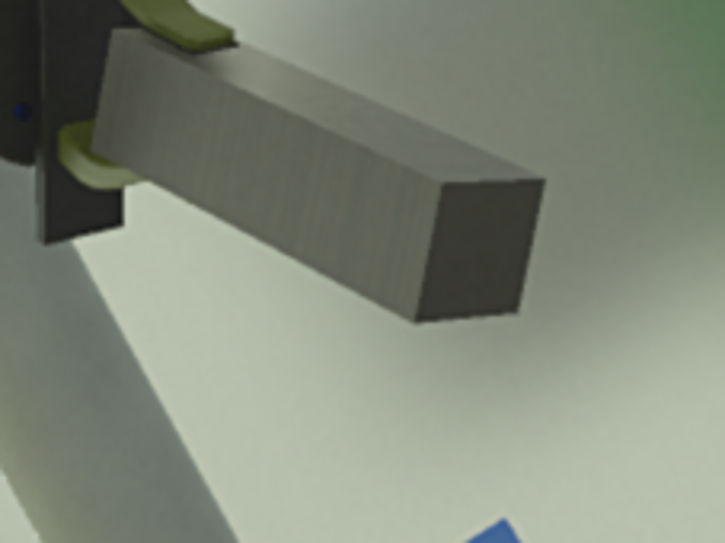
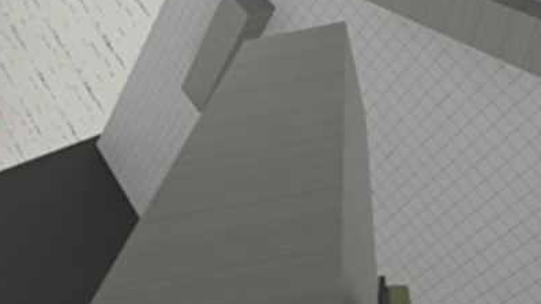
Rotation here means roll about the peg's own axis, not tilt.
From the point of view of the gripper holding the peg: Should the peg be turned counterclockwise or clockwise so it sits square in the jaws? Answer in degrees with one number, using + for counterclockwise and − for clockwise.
-12

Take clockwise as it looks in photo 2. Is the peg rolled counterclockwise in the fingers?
yes

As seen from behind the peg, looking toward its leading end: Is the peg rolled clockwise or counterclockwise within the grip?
counterclockwise

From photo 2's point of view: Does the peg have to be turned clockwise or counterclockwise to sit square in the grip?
clockwise
